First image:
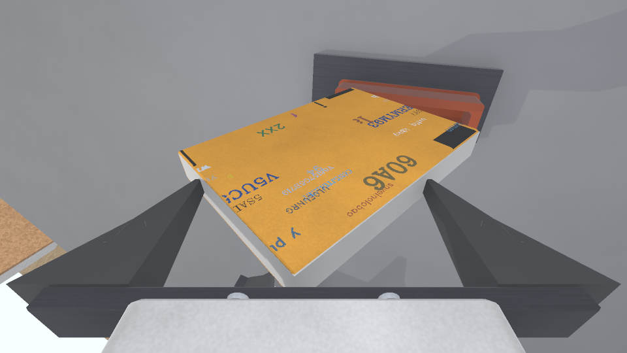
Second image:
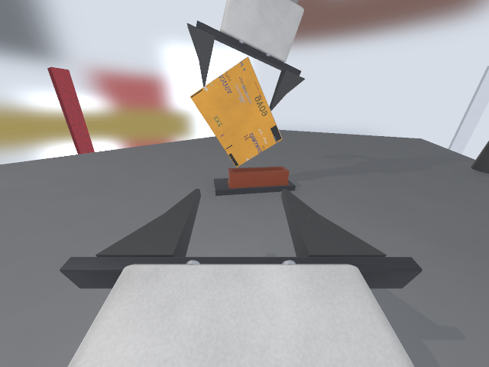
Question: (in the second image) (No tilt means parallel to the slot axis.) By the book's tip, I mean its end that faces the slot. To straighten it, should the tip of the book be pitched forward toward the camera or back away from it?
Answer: The tip should be pitched forward toward the camera.
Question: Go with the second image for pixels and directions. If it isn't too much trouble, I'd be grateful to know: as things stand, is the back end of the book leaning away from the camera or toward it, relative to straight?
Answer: Toward
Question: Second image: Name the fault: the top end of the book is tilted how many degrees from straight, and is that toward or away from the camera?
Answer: 18 degrees toward the camera
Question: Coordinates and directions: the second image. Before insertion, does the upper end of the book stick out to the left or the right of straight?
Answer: left
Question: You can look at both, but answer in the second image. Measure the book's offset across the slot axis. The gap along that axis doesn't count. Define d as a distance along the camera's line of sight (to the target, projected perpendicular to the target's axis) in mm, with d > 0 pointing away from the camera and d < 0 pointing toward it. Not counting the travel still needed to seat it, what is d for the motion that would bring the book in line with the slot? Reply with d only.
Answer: -6.5
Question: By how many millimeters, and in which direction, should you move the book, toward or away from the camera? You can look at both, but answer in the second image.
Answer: 6.5 mm toward the camera
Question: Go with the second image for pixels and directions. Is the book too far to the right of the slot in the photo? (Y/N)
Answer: N
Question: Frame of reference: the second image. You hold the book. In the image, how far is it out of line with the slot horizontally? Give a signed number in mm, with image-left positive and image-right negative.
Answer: +2.5 mm
